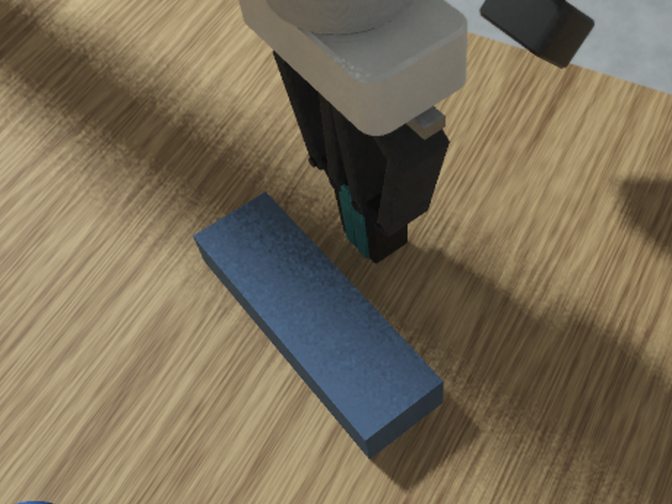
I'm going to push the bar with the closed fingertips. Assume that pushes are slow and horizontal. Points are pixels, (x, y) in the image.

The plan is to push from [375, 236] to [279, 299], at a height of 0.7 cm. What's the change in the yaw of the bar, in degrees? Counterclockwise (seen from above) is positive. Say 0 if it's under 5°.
27
